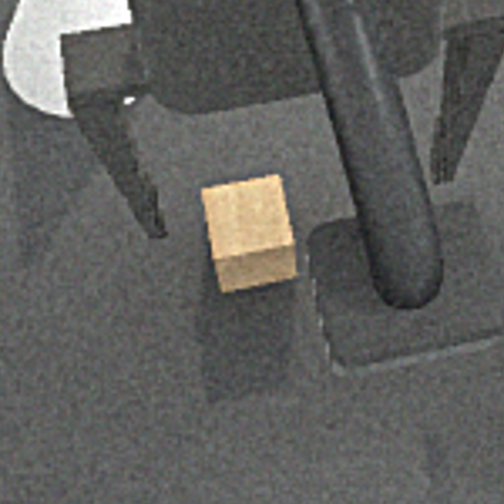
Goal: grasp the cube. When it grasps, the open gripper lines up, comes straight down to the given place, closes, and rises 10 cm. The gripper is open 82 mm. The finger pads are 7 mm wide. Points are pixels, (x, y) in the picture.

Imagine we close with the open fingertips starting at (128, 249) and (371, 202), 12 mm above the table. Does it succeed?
Yes
